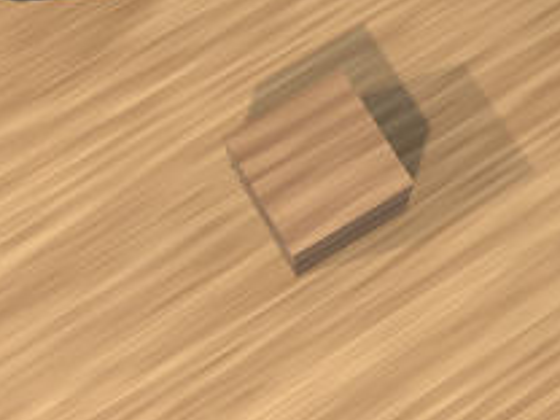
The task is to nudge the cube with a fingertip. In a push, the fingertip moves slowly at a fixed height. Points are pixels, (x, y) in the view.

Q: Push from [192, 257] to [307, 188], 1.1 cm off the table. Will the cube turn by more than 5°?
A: No
